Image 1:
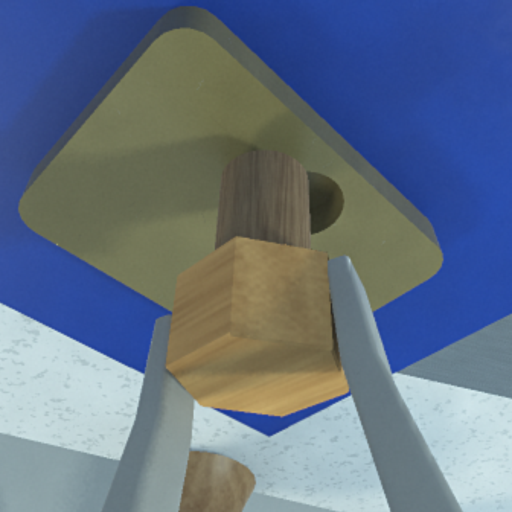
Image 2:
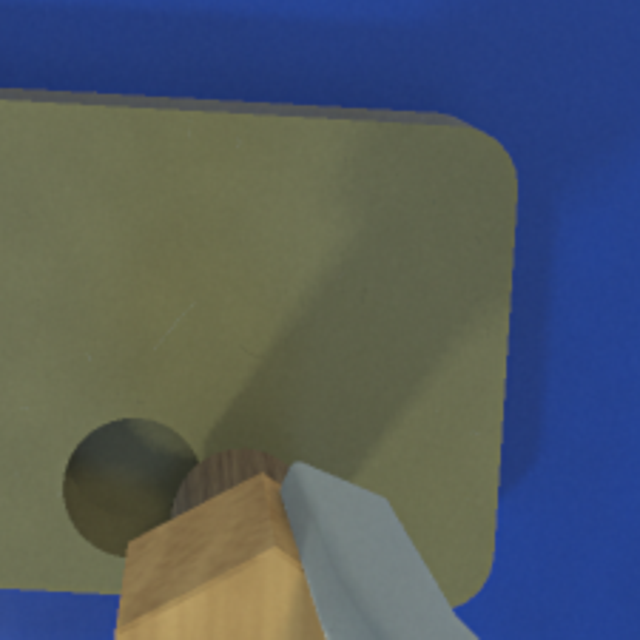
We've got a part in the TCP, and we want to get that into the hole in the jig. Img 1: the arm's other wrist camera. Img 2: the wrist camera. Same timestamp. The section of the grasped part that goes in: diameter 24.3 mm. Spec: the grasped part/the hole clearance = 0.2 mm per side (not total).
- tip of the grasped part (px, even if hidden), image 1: (264, 178)
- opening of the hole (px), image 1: (303, 205)
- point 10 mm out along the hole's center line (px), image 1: (306, 226)
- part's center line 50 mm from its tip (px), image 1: (260, 333)
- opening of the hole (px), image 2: (133, 488)
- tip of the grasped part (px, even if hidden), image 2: (243, 520)
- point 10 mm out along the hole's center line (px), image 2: (134, 519)
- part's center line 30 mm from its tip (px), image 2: (253, 605)
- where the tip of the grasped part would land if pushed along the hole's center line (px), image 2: (239, 502)
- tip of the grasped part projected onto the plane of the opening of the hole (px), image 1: (263, 166)

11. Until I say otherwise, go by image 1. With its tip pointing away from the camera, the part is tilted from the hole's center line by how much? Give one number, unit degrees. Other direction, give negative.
-8

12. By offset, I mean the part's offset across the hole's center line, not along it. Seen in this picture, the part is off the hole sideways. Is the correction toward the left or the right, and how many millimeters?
Toward the right, 11 mm

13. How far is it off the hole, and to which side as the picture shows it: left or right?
11 mm to the left

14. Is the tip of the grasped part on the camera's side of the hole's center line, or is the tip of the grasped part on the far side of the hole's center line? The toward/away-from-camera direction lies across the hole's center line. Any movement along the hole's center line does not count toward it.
camera's side

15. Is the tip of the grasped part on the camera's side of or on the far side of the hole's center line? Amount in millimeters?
camera's side, 15 mm

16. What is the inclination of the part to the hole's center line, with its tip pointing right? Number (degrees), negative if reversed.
3
